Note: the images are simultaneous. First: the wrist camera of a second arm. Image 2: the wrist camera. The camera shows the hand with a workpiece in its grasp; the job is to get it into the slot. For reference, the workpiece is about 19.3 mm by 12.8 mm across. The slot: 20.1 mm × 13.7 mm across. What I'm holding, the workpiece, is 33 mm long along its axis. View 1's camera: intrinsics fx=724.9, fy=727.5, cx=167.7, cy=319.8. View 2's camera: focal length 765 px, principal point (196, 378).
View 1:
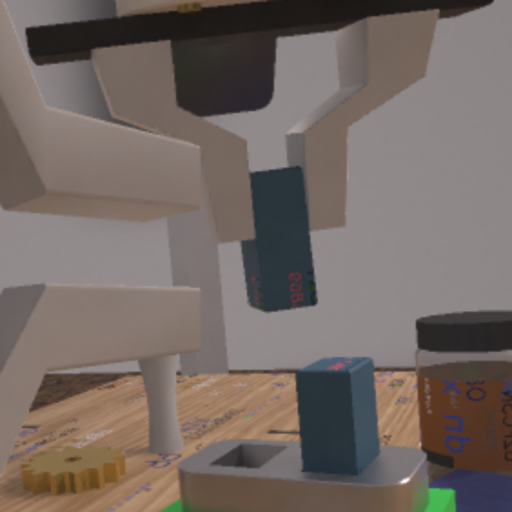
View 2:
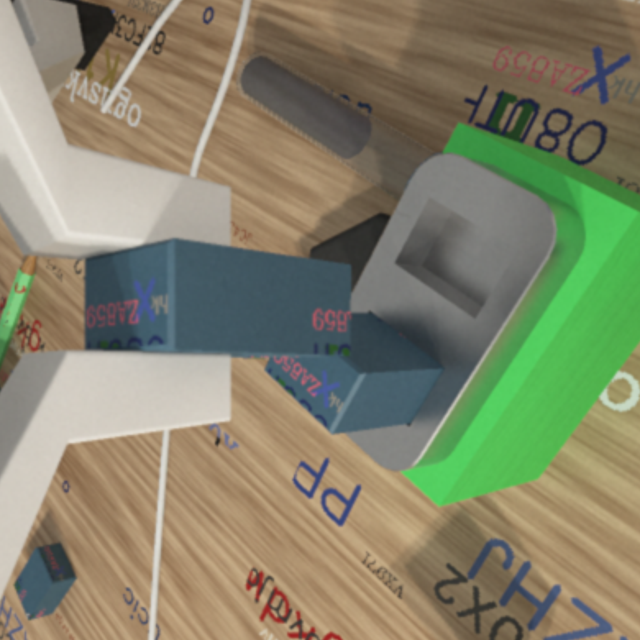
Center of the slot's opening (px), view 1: (249, 455)
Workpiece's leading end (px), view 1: (281, 306)
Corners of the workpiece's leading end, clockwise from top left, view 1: (251, 306), (294, 300), (314, 305), (266, 312)
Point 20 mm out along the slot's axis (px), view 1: (242, 377)
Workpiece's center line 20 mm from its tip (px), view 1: (271, 225)
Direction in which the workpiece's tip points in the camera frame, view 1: [0.14, 0.98, 0.11]
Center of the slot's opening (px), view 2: (451, 256)
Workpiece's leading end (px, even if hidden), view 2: (302, 314)
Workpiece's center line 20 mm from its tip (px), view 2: (201, 306)
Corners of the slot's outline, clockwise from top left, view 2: (429, 197), (517, 249), (475, 319), (394, 263)
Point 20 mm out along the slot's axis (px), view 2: (385, 249)
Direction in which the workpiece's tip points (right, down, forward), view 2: [0.77, 0.00, 0.64]
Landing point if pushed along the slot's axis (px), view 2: (437, 317)
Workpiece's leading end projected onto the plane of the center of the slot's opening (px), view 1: (293, 453)
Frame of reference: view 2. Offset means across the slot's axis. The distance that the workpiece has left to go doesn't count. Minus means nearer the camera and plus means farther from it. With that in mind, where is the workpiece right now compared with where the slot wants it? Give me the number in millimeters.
+1.5 mm
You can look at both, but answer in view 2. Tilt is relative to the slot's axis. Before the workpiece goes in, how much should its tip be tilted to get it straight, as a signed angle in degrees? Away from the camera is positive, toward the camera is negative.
+2°
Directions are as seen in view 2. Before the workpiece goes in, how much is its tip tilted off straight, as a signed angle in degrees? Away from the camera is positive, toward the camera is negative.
-2°
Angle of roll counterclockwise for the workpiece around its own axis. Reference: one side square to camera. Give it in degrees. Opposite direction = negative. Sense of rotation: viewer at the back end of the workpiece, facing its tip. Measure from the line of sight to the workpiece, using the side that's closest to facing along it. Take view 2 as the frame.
7
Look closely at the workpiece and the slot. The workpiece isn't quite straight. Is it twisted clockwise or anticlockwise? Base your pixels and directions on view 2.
anticlockwise
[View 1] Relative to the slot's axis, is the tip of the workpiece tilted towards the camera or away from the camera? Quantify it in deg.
2° away
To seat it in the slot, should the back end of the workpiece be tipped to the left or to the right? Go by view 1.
right
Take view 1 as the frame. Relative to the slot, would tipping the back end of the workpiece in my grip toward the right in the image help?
Yes
